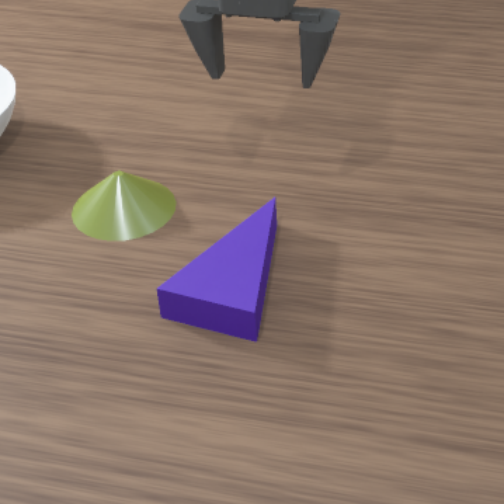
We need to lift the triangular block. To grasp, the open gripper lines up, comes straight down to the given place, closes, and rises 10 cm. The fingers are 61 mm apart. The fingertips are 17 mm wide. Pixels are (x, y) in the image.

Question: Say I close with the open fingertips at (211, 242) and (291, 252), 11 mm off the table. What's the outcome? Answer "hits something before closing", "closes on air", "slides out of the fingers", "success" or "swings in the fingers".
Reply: success
